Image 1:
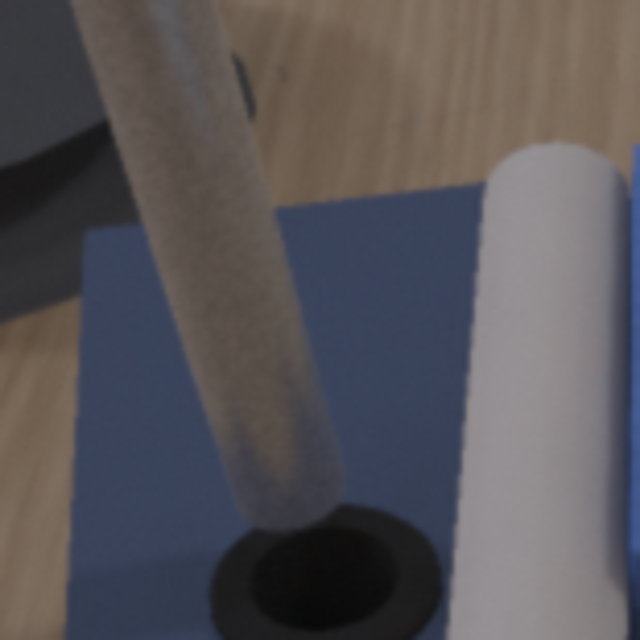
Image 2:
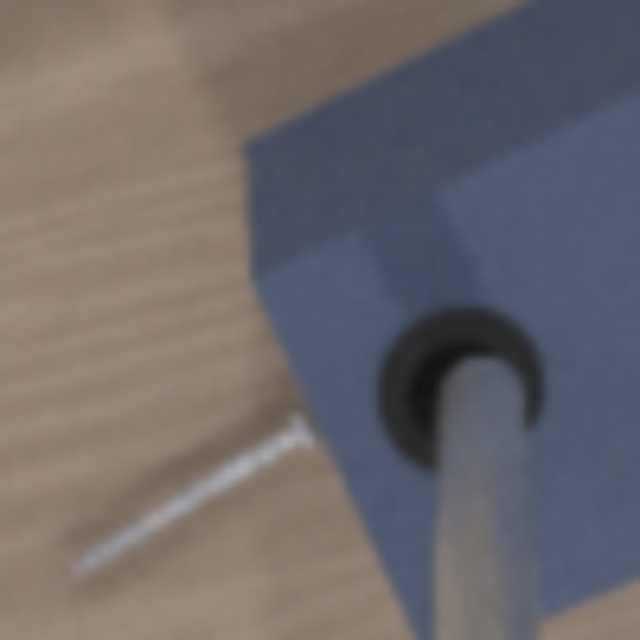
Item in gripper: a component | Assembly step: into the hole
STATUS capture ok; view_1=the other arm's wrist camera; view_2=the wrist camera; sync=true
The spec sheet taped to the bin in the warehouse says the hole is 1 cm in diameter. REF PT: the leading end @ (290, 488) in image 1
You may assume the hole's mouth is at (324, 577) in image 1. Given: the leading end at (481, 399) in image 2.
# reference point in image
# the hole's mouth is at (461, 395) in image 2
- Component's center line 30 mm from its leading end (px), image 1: (179, 117)
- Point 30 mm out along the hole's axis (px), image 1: (266, 202)
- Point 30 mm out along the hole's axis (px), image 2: (493, 529)
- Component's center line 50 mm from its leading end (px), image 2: (486, 613)
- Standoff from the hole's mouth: 6.4 mm
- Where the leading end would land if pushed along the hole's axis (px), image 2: (475, 373)
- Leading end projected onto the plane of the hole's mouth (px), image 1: (302, 560)

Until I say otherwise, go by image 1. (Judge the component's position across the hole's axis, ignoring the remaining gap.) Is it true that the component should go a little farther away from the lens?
No

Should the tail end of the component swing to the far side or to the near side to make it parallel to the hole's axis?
Far side

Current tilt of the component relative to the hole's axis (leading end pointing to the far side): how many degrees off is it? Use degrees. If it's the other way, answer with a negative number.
3

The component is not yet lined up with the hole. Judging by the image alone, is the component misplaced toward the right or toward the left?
Toward the left

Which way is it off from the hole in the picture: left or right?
Left

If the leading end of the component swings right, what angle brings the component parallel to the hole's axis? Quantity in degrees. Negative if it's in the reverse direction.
-6

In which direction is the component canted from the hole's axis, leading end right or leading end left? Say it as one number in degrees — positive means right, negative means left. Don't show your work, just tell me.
6

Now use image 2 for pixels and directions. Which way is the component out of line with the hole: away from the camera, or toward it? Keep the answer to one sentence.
It is out of line toward the camera.

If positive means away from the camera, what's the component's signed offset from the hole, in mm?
-1.6 mm
